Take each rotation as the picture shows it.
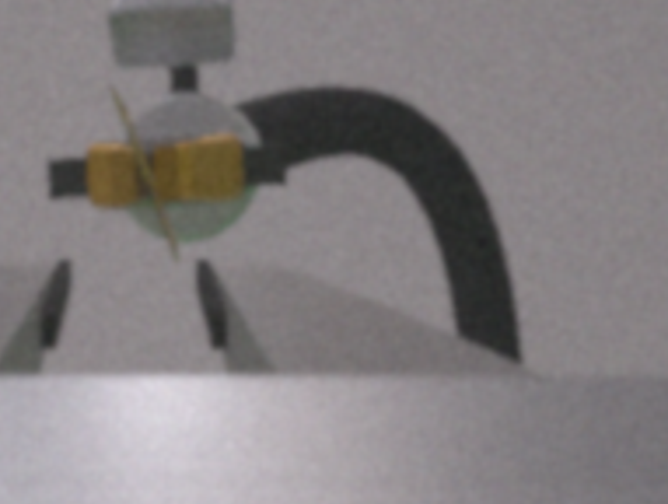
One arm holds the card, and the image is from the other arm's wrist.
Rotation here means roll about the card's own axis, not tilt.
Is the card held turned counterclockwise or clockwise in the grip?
Counterclockwise
